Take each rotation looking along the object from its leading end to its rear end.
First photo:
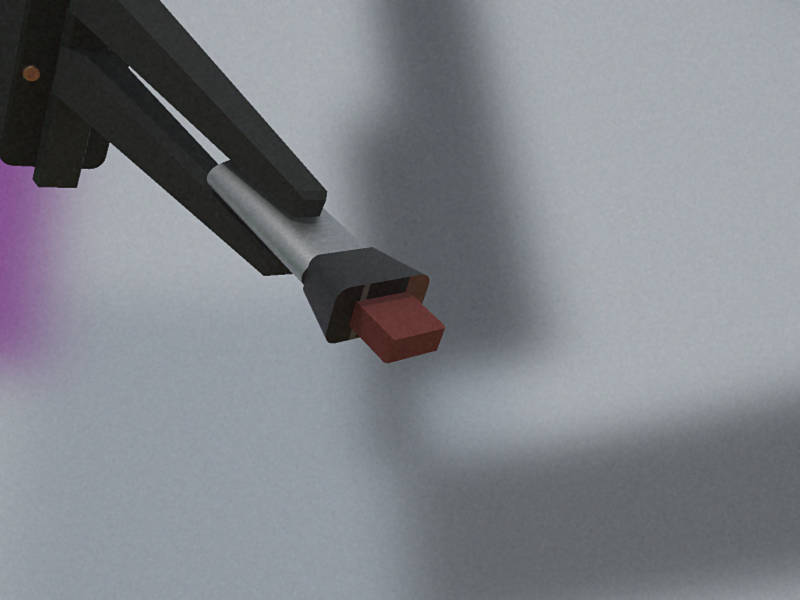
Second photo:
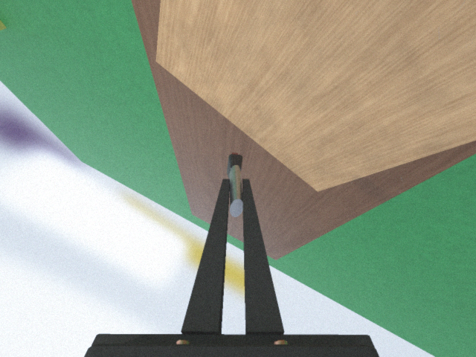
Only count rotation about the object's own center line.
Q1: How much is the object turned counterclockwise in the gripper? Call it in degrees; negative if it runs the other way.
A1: 8
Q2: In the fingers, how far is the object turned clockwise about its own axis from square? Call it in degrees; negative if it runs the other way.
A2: -8
